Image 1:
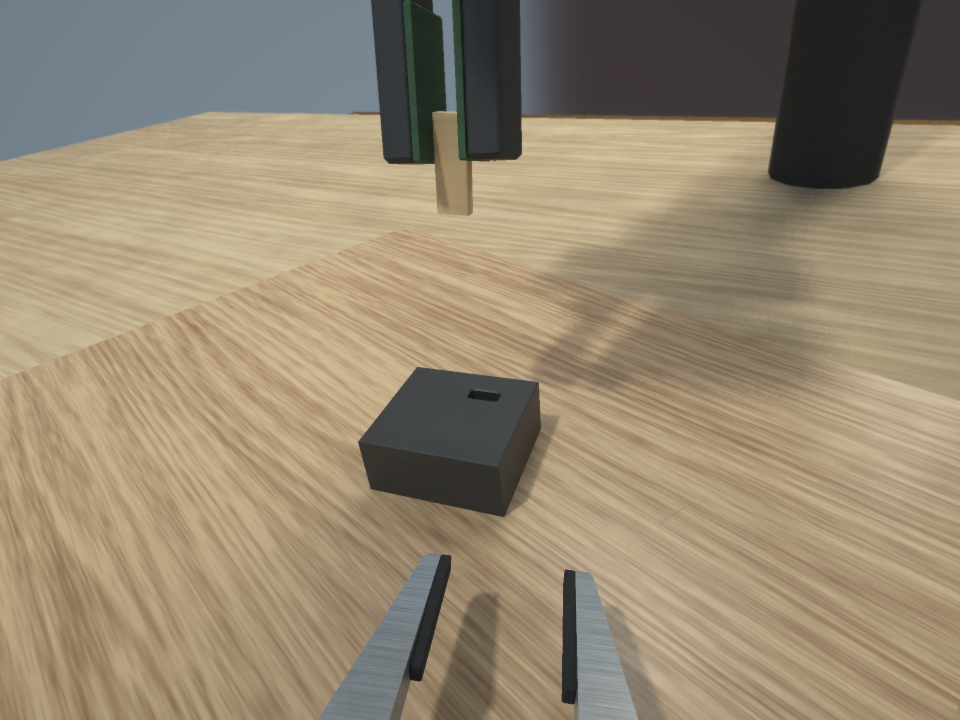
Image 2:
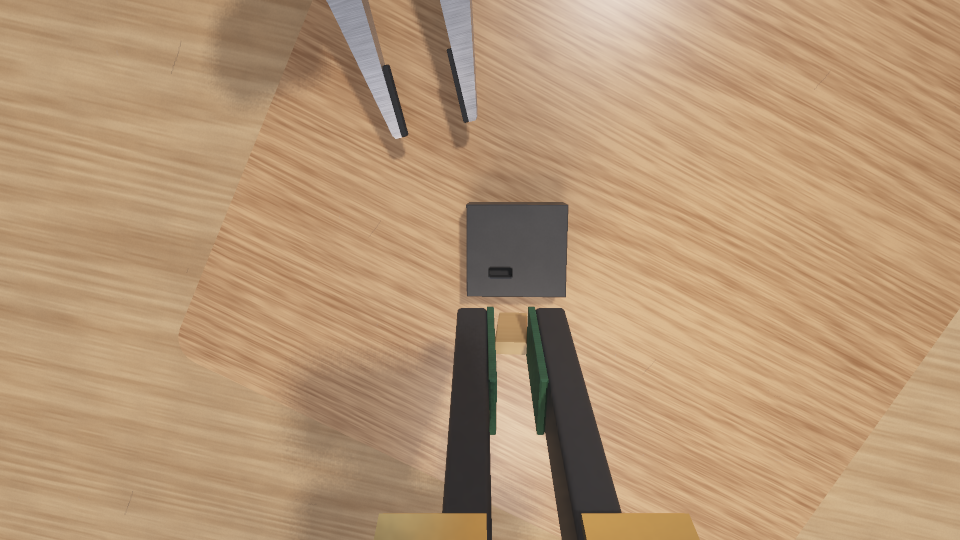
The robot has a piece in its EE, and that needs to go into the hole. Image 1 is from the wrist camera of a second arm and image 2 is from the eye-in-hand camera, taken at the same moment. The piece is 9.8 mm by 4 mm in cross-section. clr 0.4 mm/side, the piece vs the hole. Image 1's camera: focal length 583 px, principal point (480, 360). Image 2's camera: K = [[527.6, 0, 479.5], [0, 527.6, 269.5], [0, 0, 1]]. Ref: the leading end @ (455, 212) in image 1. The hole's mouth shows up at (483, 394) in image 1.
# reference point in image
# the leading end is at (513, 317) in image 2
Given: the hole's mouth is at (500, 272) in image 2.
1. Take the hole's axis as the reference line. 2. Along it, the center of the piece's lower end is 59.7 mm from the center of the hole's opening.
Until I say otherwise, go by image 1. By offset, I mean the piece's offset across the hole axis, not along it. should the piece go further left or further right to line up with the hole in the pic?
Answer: further right

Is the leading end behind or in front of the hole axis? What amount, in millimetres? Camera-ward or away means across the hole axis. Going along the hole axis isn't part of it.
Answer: behind, 5.9 mm

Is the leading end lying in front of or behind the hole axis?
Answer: behind

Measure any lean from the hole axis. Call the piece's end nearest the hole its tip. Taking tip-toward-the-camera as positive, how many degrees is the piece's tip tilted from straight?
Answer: 2.8 degrees
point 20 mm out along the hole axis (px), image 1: (478, 342)
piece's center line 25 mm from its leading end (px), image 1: (451, 117)
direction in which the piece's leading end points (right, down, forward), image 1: [0.02, 0.87, 0.49]
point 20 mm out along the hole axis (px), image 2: (500, 281)
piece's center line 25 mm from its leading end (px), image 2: (510, 346)
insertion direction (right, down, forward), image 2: [0.04, -0.18, 0.98]
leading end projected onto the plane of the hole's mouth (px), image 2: (510, 282)
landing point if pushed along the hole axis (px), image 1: (475, 385)
